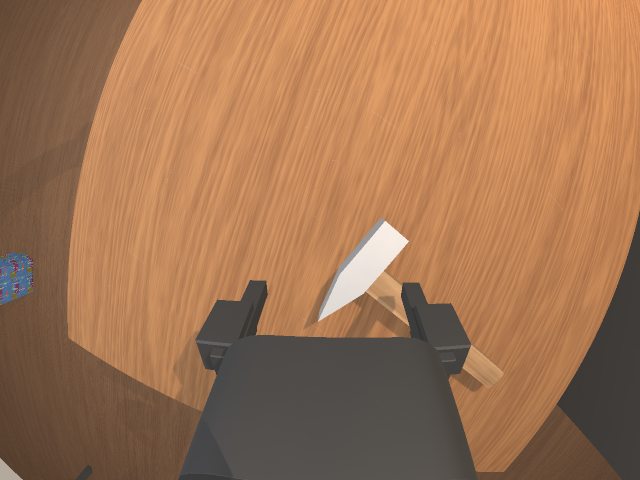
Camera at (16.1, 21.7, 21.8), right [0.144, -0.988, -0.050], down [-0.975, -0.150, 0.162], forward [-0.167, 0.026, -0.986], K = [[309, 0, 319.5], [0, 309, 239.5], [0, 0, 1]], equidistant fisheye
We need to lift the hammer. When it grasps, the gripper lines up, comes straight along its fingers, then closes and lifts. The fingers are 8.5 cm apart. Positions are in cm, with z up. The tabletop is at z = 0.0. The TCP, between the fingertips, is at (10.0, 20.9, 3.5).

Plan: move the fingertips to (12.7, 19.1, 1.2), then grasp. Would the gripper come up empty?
No.
